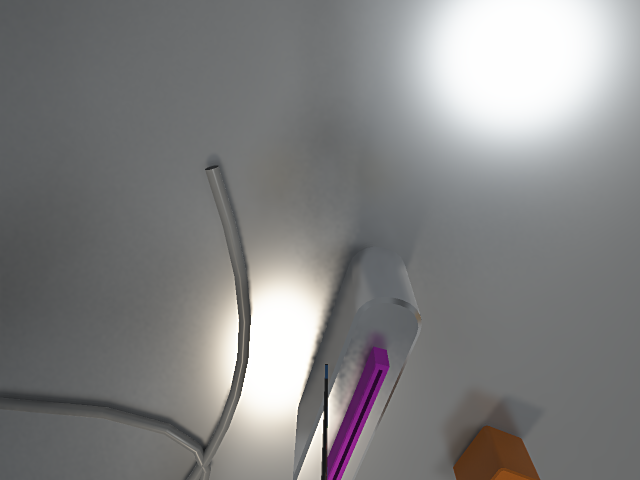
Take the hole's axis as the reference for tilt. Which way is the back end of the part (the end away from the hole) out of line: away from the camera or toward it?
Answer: Toward it
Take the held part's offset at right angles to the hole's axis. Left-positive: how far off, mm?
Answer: 9.1 mm
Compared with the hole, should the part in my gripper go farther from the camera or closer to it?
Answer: It should go farther from the camera.
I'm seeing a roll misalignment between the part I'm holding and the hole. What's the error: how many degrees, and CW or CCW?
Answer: 17° CCW
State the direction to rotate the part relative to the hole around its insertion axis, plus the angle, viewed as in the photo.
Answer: clockwise, 17°
